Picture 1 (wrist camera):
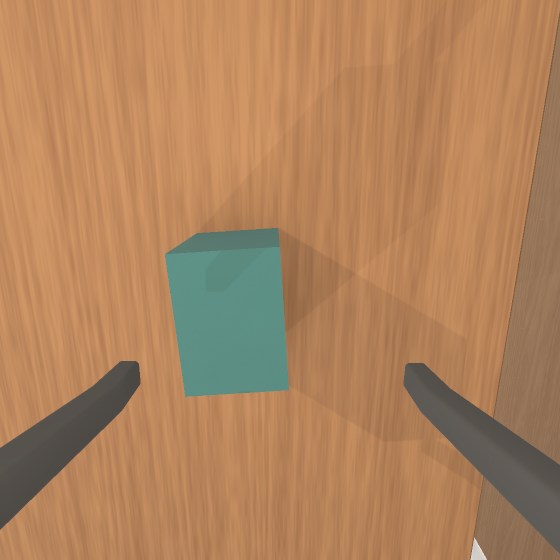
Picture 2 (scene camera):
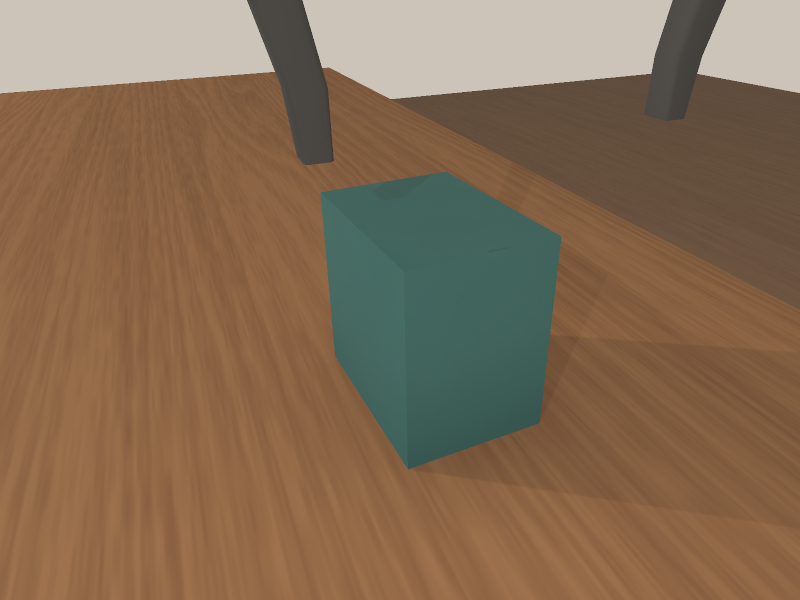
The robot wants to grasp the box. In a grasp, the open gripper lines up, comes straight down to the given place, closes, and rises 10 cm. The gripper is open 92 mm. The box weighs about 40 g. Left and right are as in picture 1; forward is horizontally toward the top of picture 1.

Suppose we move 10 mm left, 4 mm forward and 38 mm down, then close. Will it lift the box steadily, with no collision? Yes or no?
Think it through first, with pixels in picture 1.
Open fingertips: (146, 322) and (353, 324)
Their height above the table: 44 mm
Way in: clear.
The fingers overlap it by 17 mm from their tips.
Width at the pads: 43 mm
Once gripped, the pads press on it about 5° from head-on.
Weight: about 40 g
Center of mass: (237, 302), 6 mm horizontally from the middle of where it's gripped
The pads can hold that.
Answer: Yes
